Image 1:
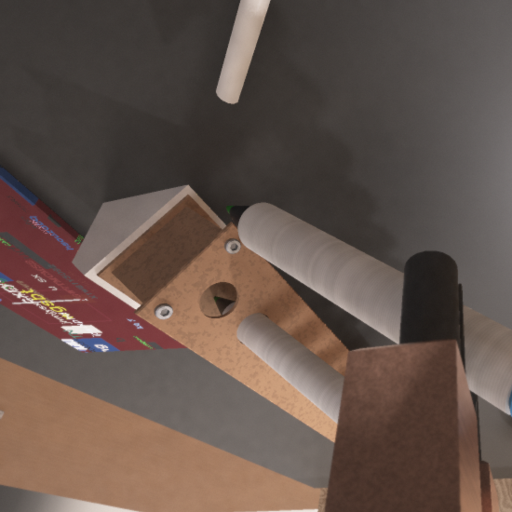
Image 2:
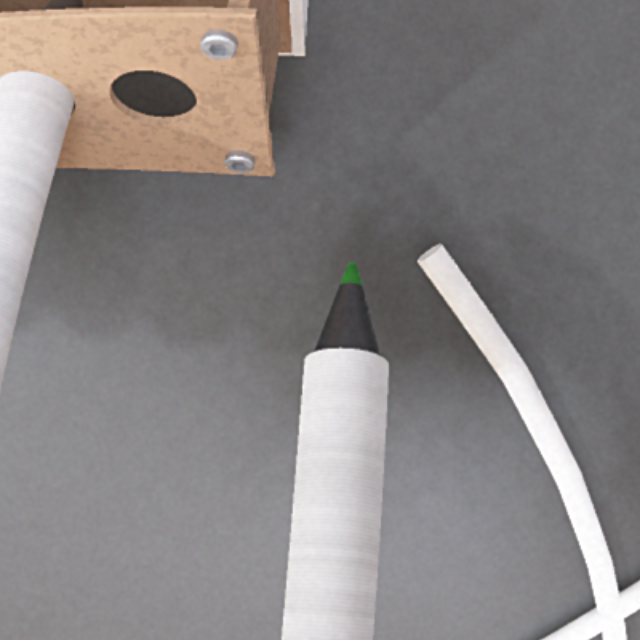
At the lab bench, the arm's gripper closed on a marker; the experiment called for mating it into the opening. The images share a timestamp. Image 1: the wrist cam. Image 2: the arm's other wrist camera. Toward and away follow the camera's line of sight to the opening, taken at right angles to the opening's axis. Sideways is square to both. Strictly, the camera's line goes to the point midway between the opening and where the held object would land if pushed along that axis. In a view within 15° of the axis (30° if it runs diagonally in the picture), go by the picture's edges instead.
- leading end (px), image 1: (228, 207)
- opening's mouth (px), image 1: (219, 300)
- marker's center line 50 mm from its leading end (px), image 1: (338, 271)
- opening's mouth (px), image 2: (153, 98)
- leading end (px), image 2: (352, 263)
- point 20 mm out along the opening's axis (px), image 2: (128, 205)
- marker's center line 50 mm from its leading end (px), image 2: (332, 568)
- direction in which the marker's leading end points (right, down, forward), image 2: [0.09, -0.95, 0.30]
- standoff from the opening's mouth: 16.4 mm
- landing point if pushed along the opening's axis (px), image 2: (359, 181)
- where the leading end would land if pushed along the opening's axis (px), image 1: (200, 190)

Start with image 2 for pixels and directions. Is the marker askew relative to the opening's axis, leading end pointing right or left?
left

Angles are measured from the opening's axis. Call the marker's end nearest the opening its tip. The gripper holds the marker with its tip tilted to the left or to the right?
The tip is tilted to the left.

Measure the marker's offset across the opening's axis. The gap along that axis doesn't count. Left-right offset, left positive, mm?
-36.0 mm

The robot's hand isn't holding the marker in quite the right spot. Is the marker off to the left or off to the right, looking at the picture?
It's off to the right.

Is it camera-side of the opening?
No.
